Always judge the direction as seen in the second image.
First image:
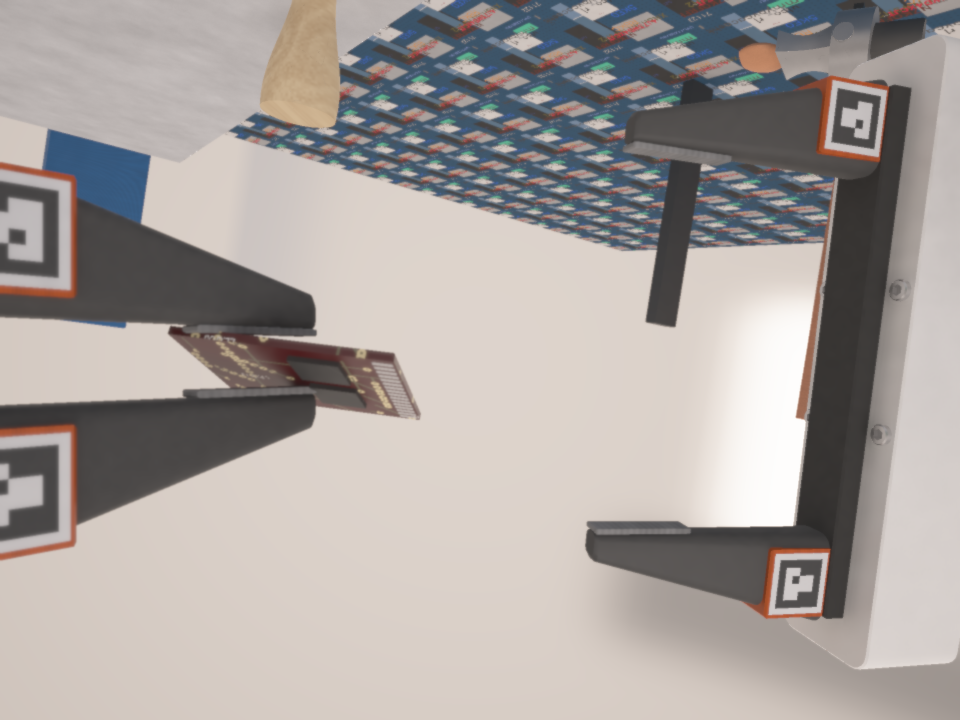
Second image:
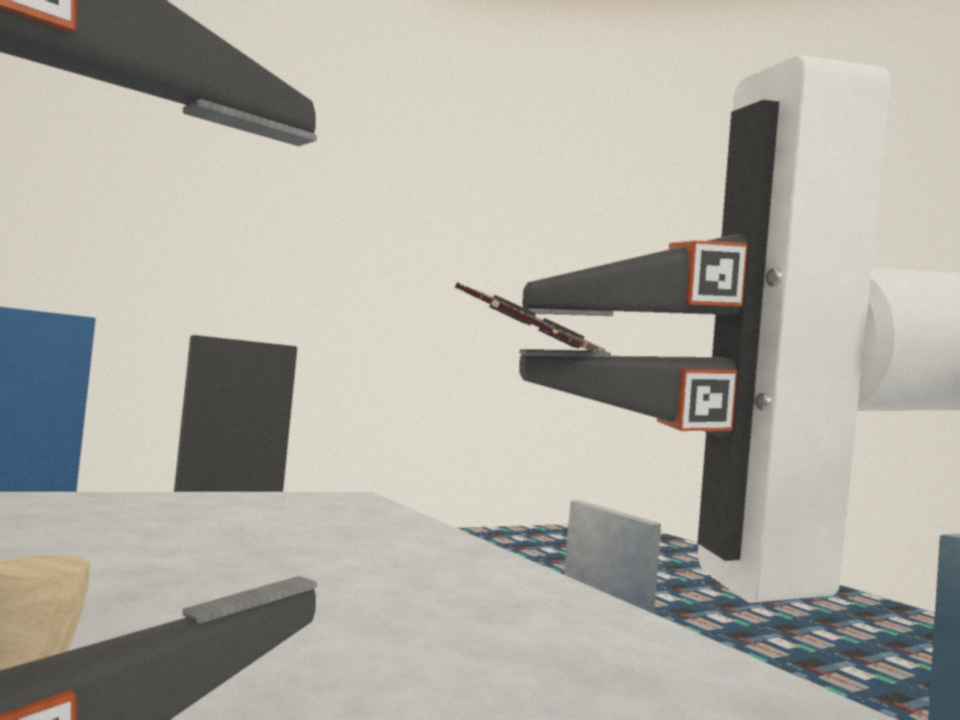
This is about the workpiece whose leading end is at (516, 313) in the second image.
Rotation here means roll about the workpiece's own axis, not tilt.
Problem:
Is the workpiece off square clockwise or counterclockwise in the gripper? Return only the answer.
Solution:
Clockwise
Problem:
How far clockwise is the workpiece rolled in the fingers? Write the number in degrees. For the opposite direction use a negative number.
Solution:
21.4
